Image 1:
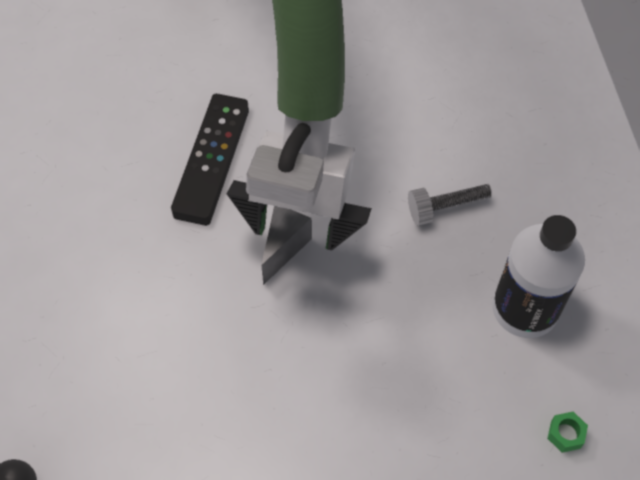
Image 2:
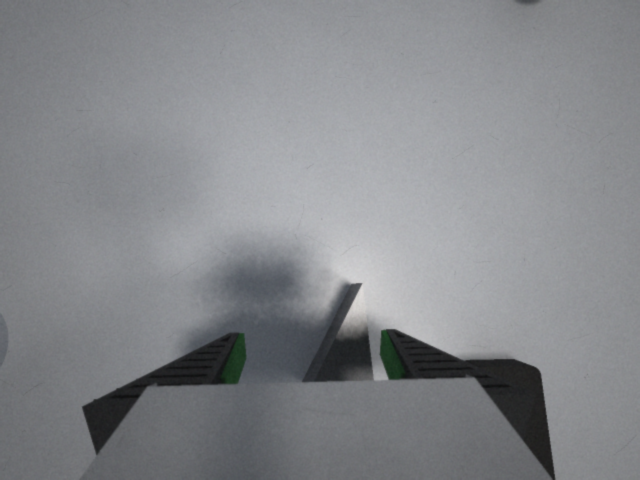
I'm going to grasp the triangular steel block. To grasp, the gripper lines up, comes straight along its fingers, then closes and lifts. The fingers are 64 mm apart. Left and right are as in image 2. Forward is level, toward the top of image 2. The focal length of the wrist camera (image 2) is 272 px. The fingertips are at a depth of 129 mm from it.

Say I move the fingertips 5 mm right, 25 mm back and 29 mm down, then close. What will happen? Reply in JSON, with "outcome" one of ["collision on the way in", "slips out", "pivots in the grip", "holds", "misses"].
{"outcome": "holds"}

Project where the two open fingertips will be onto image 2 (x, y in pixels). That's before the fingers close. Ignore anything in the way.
[265, 379] and [377, 376]

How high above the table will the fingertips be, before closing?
31 mm

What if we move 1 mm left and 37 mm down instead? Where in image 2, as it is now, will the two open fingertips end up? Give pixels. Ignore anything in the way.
[258, 331] and [363, 329]

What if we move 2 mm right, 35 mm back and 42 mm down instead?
[263, 390] and [368, 387]

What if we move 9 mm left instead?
[225, 345] and [360, 342]

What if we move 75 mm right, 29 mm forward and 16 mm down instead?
[391, 282] and [504, 280]

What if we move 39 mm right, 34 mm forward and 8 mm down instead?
[326, 274] and [446, 272]

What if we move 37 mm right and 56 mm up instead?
[332, 388] and [560, 382]
